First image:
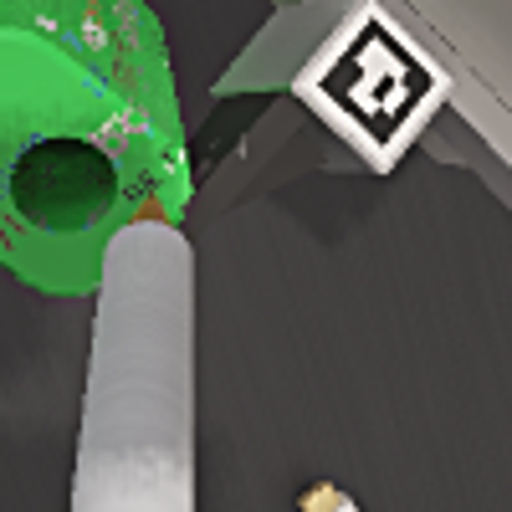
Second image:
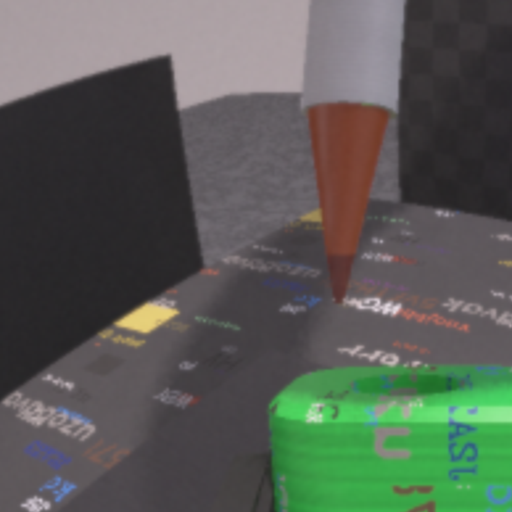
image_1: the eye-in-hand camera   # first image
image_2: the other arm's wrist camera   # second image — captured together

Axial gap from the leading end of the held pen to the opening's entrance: 8.9 mm
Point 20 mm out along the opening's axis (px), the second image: [404, 187]
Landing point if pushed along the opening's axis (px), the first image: [149, 165]

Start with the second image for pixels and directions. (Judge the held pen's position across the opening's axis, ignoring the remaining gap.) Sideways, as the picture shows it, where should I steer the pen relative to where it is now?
Further right

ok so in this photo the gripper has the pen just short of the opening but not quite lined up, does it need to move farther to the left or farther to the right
farther to the right
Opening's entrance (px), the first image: [63, 185]
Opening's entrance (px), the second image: [406, 383]
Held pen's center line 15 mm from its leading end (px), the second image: [347, 137]
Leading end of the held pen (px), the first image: [153, 194]

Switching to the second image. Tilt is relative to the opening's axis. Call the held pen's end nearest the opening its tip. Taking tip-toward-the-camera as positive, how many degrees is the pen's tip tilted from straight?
2.1 degrees

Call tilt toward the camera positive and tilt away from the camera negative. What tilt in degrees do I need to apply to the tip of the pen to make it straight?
-2.1°

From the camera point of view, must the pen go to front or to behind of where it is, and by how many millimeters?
To behind, 7.7 mm

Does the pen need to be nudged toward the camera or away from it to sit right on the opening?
Away from it
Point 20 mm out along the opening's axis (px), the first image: [61, 258]
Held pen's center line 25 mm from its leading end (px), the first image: [146, 295]
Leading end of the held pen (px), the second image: [338, 303]
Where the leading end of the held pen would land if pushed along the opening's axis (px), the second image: [342, 401]

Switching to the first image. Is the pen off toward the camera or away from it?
toward
